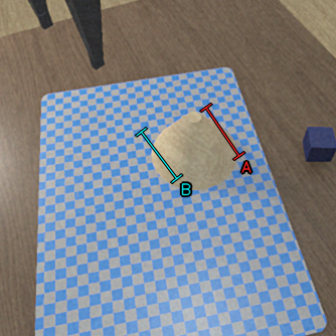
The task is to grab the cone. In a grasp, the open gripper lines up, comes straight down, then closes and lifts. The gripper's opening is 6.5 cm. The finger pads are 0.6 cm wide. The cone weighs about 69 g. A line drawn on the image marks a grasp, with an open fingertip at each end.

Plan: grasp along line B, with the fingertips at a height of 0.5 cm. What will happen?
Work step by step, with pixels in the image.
Open fingertips: (141, 131) and (176, 178)
Way in: a finger hits the cone at (180, 172).
Answer: A finger hits the cone on the way in.
